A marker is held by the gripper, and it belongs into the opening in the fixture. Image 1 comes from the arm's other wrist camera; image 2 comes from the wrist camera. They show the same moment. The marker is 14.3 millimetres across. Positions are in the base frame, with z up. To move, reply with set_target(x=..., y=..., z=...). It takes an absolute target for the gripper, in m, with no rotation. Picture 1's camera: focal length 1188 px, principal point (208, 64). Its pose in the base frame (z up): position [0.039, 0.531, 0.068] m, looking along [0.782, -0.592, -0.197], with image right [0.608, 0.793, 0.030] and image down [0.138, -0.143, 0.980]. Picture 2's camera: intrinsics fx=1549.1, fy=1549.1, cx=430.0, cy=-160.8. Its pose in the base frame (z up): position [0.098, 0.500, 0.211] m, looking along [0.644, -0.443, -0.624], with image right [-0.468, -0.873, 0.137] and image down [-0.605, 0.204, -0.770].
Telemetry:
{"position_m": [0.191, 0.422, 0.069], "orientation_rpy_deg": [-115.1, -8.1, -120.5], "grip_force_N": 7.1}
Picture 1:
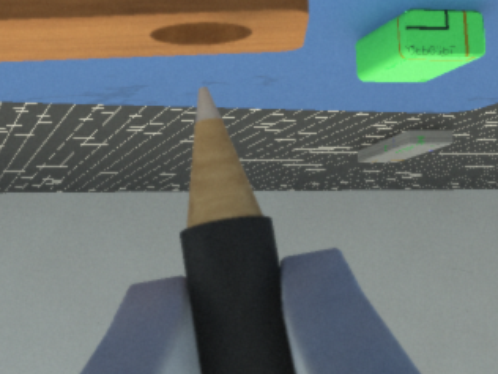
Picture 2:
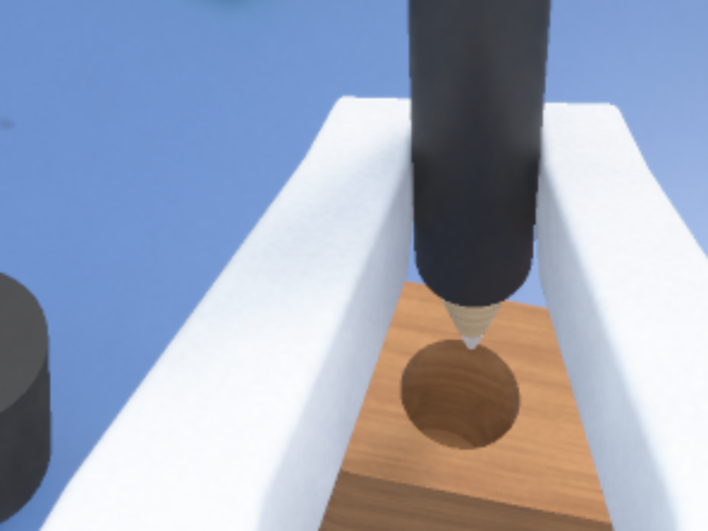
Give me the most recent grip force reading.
7.1 N
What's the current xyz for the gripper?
[0.191, 0.422, 0.069]
